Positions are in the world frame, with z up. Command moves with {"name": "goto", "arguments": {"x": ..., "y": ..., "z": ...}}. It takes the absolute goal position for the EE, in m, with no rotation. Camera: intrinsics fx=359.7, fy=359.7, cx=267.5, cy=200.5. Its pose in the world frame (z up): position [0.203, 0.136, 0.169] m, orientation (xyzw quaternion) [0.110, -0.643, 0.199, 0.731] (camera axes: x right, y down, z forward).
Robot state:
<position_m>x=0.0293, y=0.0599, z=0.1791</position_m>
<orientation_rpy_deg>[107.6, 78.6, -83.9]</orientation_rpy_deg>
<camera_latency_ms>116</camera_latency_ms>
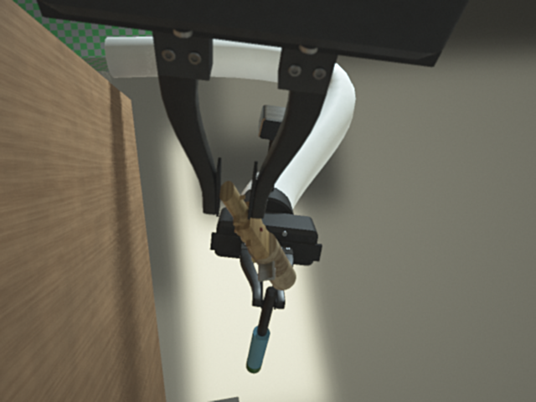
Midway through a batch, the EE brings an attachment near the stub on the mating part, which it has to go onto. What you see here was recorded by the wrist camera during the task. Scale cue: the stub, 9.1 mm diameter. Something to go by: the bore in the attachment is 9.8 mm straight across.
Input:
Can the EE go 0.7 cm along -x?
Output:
{"name": "goto", "arguments": {"x": 0.0223, "y": 0.0599, "z": 0.1791}}
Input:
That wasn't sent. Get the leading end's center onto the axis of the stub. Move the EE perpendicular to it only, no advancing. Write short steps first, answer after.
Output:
Now at x=0.0293, y=0.0599, z=0.1791
Move by x=0.0004, y=-0.0007, z=-0.0064
x: 0.0293 + 0.0004 = 0.0297
y: 0.0599 - 0.0007 = 0.0592
z: 0.1791 - 0.0064 = 0.1727
So: {"name": "goto", "arguments": {"x": 0.0297, "y": 0.0592, "z": 0.1727}}
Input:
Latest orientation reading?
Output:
[107.6, 78.6, -83.9]
